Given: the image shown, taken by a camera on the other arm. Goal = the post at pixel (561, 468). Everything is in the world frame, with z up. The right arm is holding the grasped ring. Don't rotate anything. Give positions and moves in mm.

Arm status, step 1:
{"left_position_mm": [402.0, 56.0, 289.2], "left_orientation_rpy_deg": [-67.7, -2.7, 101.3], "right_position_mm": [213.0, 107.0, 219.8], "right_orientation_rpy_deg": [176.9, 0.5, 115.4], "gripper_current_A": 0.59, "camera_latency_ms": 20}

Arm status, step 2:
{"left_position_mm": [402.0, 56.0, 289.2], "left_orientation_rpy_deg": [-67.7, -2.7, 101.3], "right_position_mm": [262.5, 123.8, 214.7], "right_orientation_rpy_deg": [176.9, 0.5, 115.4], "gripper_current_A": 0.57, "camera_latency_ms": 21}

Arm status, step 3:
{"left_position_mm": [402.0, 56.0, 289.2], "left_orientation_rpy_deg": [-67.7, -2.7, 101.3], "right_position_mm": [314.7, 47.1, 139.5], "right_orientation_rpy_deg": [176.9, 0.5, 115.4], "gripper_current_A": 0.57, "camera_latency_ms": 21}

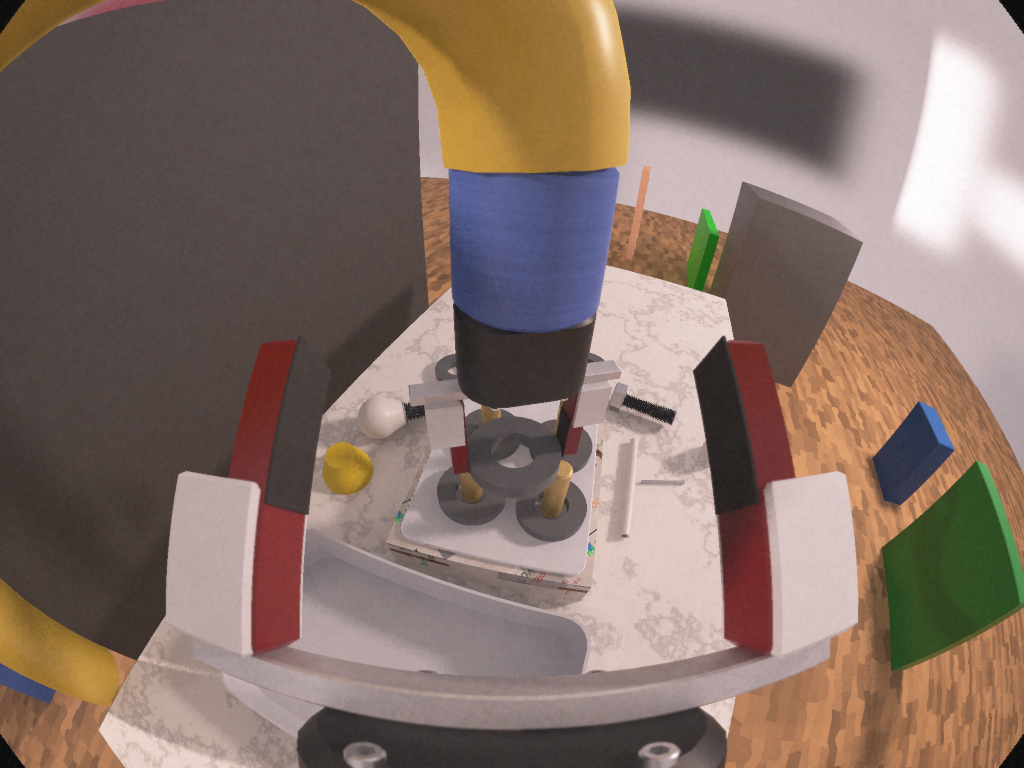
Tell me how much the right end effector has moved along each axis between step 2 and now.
[52.2, -76.7, -75.2]

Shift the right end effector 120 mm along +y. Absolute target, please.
[314.7, 167.1, 139.5]

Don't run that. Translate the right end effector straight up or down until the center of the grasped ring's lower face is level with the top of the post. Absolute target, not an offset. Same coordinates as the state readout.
[314.7, 47.1, 114.1]
